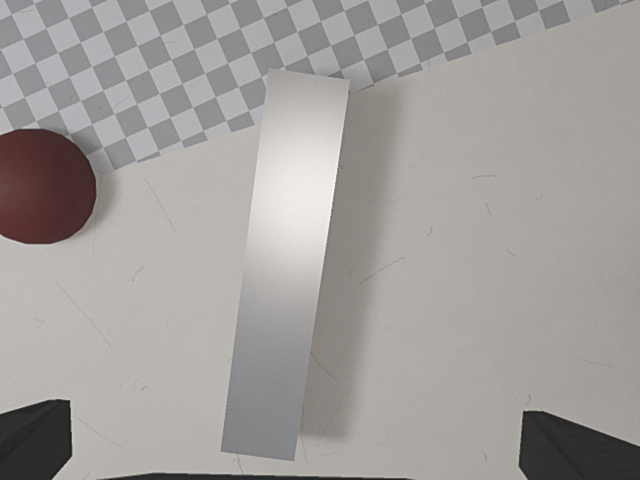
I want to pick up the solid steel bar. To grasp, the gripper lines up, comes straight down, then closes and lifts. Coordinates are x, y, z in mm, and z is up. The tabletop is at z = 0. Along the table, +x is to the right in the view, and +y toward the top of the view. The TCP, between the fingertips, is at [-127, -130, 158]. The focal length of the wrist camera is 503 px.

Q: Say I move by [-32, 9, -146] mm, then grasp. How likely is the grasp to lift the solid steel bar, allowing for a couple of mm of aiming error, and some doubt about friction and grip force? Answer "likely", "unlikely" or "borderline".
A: likely

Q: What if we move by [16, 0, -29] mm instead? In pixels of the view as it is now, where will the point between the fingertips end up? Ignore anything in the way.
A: [359, 380]
